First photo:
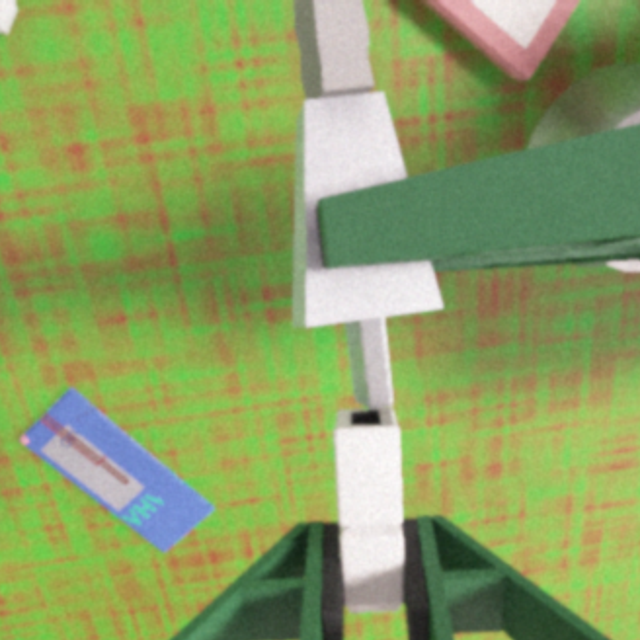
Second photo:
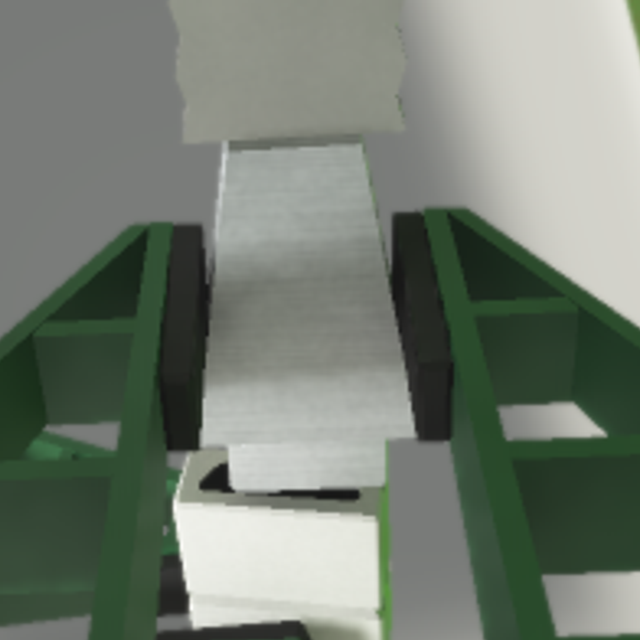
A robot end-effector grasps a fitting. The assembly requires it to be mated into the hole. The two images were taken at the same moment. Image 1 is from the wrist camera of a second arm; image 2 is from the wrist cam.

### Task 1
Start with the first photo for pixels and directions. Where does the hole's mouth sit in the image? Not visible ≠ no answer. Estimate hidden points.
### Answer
(365, 417)
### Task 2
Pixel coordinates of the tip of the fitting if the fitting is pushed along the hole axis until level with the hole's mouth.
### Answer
(372, 414)
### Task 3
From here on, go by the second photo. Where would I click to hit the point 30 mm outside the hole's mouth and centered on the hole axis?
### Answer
(254, 199)
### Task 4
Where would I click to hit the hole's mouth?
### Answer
(280, 480)
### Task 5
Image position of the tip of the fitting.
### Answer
(308, 479)
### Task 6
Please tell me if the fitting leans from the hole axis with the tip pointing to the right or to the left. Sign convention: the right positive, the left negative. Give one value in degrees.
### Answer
-1
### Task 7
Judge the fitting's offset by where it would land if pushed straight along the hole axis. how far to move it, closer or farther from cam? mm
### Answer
farther, 2 mm
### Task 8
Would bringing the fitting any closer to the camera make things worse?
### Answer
Yes
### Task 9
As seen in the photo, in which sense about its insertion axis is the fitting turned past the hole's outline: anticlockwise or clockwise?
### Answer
anticlockwise
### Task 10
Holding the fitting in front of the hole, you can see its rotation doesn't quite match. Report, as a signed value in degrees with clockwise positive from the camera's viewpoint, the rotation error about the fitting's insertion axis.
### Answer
-10 degrees
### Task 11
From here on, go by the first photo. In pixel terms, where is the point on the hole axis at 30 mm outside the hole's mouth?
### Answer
(353, 158)
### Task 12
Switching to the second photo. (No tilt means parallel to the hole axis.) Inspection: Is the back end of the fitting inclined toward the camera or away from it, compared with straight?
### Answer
The back end is inclined 4° away from the camera.
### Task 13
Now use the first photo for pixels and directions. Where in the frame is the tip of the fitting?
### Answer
(372, 403)
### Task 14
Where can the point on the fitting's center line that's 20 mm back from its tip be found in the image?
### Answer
(353, 240)
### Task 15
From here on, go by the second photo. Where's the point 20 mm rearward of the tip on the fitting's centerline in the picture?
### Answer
(300, 288)
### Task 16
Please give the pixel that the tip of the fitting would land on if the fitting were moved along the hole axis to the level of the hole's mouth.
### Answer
(309, 490)
